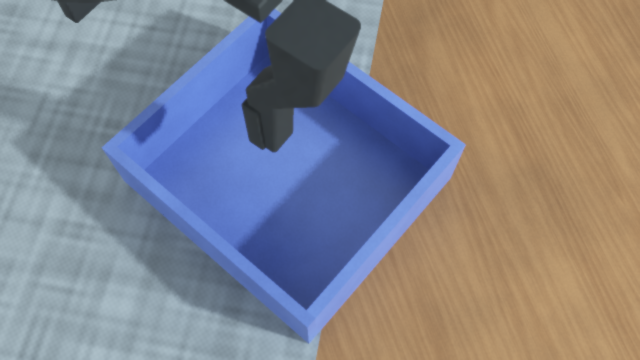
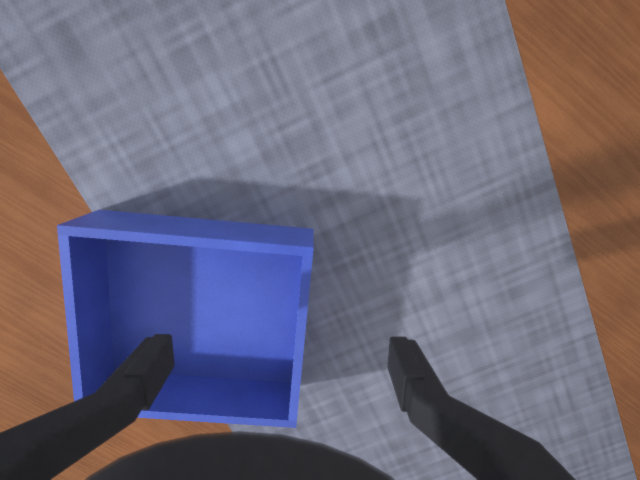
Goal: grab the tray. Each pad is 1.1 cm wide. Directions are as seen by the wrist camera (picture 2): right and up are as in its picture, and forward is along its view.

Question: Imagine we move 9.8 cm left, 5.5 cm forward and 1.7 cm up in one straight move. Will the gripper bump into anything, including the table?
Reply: Yes
